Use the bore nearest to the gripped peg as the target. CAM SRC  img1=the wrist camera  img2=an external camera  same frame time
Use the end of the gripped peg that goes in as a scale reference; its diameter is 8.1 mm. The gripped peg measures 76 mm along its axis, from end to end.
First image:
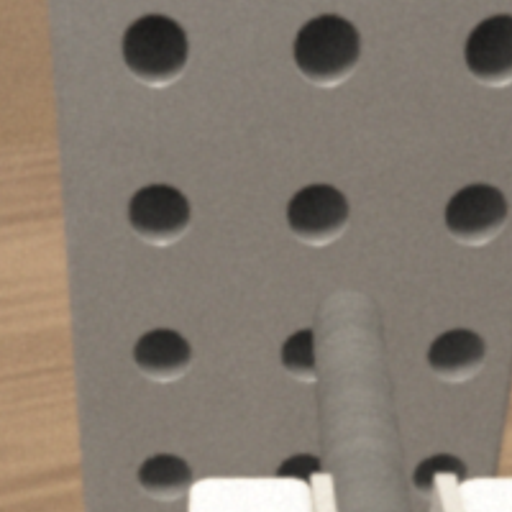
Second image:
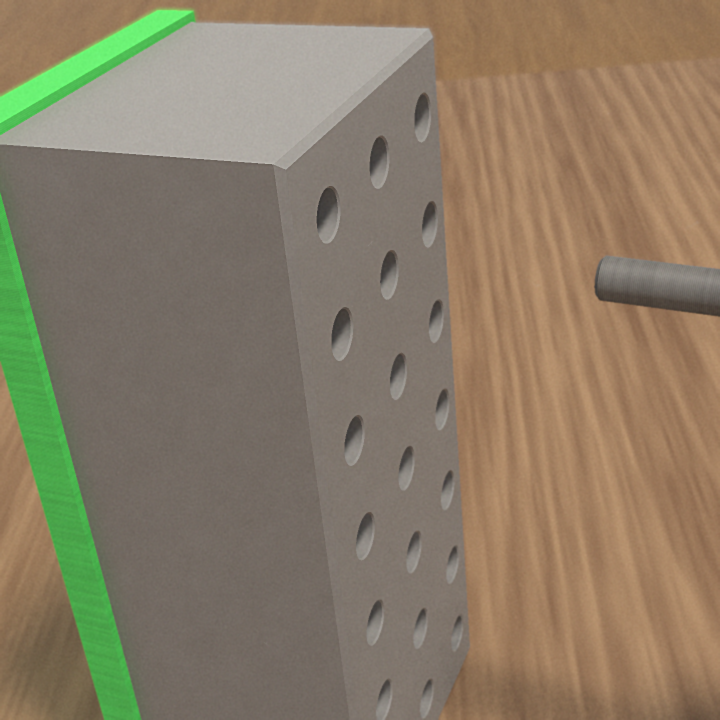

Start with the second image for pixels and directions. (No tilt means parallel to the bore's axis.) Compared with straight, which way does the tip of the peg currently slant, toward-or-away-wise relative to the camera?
Away from the camera
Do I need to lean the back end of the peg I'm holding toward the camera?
No.
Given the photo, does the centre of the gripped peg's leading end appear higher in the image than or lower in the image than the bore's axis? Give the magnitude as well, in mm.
higher, 3.5 mm
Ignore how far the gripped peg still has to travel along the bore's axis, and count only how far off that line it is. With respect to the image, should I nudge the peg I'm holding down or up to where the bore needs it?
down
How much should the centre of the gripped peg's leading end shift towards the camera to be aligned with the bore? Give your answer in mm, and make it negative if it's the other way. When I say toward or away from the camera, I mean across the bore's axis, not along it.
-1.6
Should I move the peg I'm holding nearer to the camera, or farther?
I should move it farther.
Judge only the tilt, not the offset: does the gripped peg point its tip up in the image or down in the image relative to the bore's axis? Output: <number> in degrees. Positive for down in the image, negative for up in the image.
-1
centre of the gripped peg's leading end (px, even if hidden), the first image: (346, 317)
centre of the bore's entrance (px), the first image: (317, 214)
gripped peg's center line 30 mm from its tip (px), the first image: (361, 458)
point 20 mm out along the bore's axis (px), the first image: (328, 273)
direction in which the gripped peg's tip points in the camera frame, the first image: [0.04, -0.60, 0.80]
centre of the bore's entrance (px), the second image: (389, 274)
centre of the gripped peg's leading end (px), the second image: (599, 277)
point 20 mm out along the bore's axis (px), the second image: (489, 285)
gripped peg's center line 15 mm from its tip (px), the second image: (684, 288)
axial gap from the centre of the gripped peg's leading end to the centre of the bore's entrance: 40.3 mm
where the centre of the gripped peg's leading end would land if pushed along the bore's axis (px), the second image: (388, 256)
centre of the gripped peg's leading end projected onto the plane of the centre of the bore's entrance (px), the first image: (321, 188)
